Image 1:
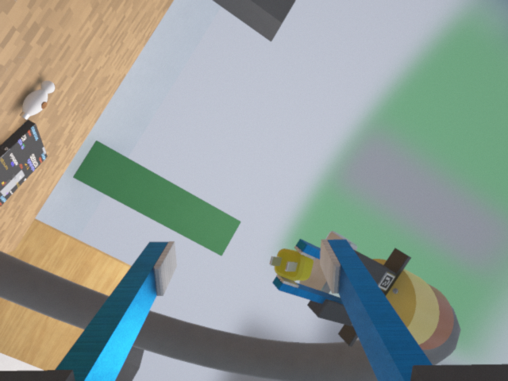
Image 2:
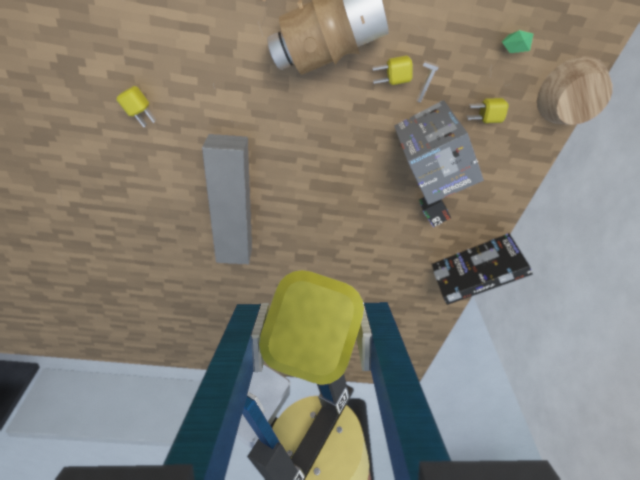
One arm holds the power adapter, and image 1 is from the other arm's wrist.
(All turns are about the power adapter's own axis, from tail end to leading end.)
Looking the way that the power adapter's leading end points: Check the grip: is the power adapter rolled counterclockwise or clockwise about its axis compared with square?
clockwise

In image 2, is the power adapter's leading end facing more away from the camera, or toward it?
away

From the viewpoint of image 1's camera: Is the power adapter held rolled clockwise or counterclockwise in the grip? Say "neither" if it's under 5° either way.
counterclockwise

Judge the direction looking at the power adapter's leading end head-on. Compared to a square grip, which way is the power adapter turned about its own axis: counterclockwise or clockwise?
counterclockwise
